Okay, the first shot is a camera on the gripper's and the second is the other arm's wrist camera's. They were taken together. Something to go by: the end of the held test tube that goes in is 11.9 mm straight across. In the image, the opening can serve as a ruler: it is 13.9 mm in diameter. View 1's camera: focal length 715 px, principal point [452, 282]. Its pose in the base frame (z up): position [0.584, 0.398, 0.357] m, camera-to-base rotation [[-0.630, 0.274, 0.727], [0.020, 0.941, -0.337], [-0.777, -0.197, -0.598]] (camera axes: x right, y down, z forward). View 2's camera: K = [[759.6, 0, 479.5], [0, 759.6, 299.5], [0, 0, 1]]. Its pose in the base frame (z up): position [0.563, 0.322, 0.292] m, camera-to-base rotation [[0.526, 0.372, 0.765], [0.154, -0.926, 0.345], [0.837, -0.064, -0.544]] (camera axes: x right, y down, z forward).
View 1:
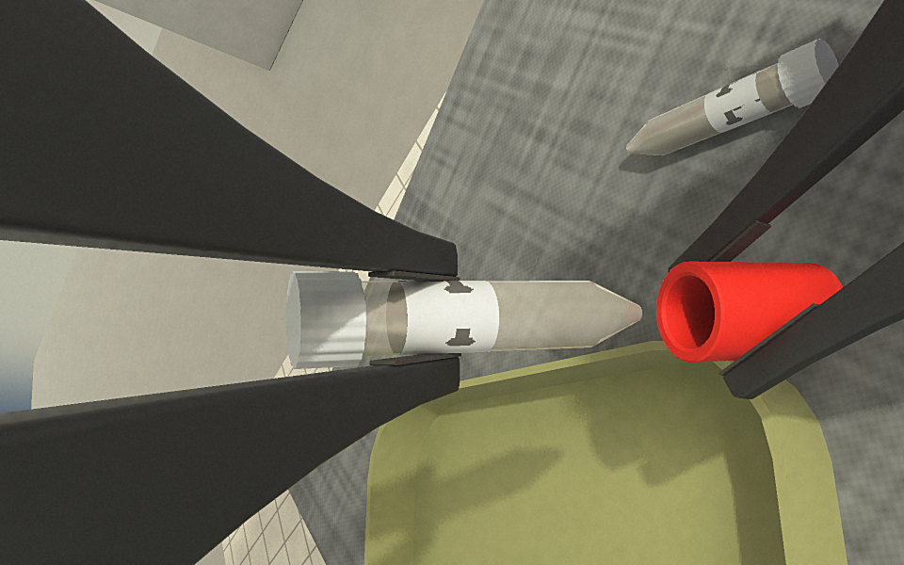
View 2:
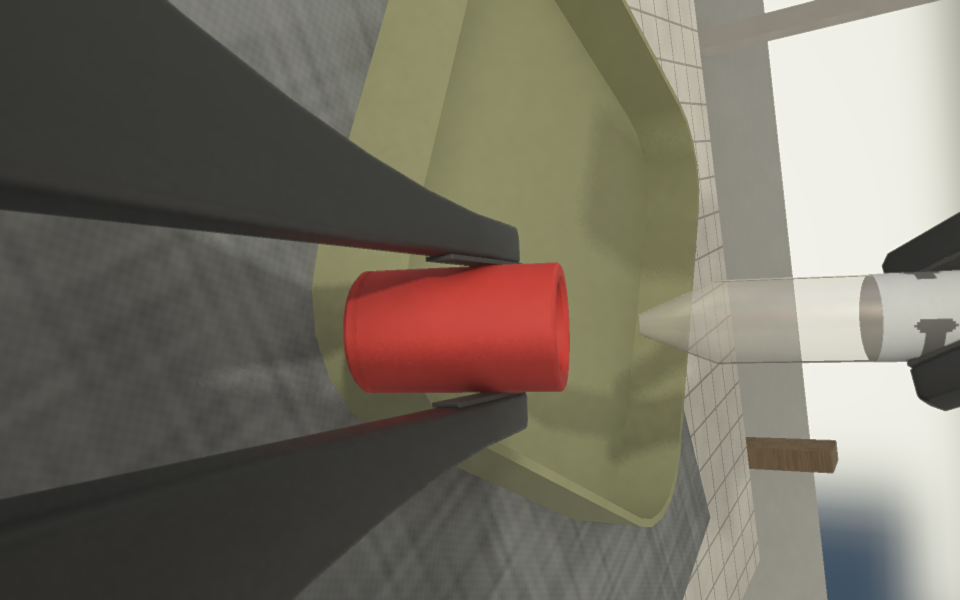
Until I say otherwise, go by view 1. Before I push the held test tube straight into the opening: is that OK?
Yes. It's lined up and straight, so guide it straight in.
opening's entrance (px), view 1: [686, 311]
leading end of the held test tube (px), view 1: [637, 312]
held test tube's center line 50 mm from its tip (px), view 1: [372, 318]
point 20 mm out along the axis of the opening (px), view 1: [595, 313]
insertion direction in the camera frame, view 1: [0.93, 0.00, 0.36]
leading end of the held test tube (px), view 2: [639, 324]
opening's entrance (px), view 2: [562, 326]
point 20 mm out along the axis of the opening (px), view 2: [703, 322]
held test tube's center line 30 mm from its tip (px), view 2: [865, 318]
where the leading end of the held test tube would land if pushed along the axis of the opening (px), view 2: [562, 326]
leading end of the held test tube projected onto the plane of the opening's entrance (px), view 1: [686, 311]
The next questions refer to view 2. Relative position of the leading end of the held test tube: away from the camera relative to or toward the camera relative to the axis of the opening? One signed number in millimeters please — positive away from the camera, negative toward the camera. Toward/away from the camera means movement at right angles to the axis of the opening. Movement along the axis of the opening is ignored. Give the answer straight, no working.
0
